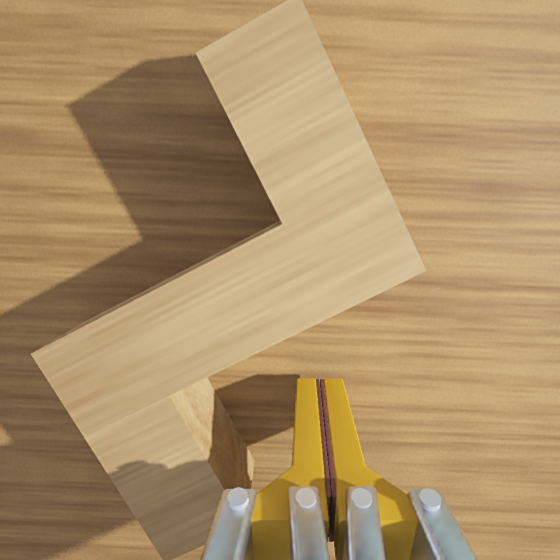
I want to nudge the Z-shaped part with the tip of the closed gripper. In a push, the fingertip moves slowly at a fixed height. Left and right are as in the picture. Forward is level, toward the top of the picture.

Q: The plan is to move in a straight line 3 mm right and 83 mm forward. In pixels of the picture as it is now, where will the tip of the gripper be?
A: (332, 130)

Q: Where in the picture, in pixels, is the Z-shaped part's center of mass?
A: (231, 299)

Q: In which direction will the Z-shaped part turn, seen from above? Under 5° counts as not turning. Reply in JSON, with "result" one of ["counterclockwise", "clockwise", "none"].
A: {"result": "counterclockwise"}
